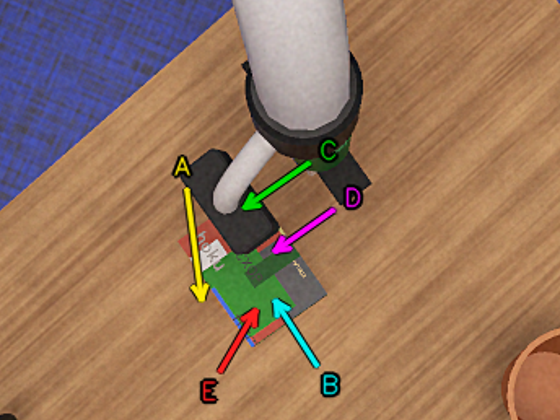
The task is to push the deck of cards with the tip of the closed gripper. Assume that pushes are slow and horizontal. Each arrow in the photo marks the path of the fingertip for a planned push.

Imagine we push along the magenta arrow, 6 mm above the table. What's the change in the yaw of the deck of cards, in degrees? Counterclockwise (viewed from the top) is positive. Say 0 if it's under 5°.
0

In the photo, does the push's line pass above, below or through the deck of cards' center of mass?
Through it

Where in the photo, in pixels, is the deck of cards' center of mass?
(253, 268)

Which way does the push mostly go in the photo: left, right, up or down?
left

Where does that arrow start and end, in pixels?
From (333, 210) to (275, 250)
